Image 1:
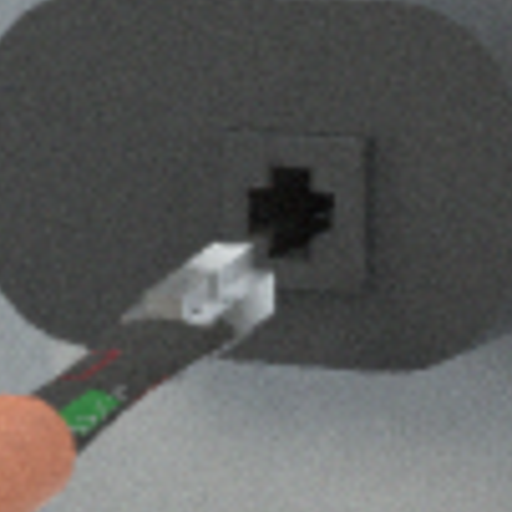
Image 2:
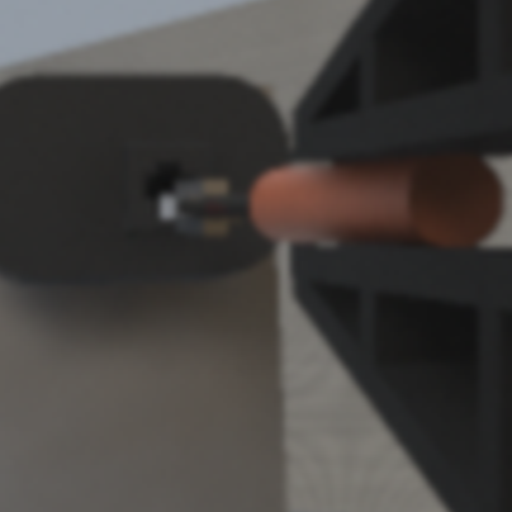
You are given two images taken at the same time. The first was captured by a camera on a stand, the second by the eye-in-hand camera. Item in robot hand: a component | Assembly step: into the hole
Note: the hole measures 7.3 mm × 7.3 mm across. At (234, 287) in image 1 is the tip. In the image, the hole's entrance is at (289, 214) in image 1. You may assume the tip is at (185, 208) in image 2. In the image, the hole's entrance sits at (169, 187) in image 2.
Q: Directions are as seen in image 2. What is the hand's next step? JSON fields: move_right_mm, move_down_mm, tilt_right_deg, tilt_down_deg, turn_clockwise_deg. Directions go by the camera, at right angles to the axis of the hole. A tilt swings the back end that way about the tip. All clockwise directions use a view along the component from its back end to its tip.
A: {"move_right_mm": -0.5, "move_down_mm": -4.0, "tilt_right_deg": -6, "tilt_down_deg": -5, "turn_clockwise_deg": -1}

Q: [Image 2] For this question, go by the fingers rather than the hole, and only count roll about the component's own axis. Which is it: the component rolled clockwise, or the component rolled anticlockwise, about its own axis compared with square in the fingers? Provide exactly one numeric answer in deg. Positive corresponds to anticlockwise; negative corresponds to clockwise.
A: 0
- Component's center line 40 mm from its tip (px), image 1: (43, 428)
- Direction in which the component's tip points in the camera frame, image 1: [0.44, -0.35, 0.83]
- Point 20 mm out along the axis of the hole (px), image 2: (191, 170)
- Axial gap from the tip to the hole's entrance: 11.0 mm
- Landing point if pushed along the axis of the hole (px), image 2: (173, 215)
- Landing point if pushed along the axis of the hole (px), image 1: (293, 265)

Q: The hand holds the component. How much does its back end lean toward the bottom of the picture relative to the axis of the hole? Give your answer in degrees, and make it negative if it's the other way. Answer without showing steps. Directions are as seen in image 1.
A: 7
